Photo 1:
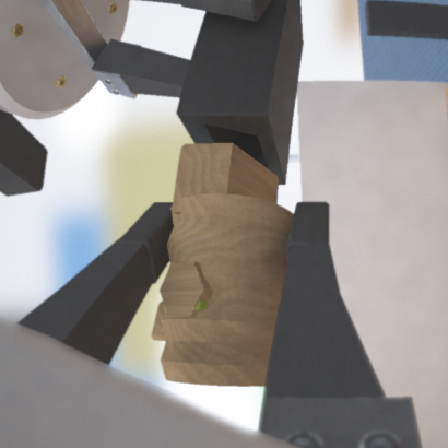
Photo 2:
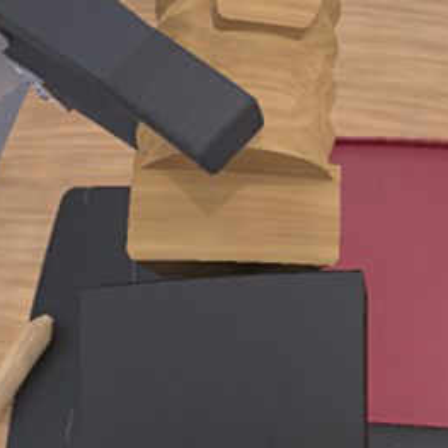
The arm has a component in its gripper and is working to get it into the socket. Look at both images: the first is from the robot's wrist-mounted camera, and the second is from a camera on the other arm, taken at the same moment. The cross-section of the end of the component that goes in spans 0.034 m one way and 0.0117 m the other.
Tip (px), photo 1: (239,164)
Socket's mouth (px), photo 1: (242,155)
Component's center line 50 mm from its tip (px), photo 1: (228,358)
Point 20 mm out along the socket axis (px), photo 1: (232,226)
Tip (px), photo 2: (229,269)
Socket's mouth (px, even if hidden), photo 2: (234,287)
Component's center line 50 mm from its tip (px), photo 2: (247,15)
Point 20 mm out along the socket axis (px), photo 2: (238,172)
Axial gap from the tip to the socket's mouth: 0.0030 m
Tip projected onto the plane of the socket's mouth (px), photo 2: (228,287)
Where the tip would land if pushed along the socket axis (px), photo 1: (240,154)
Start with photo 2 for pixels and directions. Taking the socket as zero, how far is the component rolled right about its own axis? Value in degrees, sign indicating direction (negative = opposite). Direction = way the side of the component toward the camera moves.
23
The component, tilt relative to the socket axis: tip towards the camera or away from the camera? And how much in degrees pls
Towards, 3°
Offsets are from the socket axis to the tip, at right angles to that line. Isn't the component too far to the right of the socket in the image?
No
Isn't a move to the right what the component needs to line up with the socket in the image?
Yes
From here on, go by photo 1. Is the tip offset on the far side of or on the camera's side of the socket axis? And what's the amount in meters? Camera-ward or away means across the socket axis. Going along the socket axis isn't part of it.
Camera's side, 0.0007 m
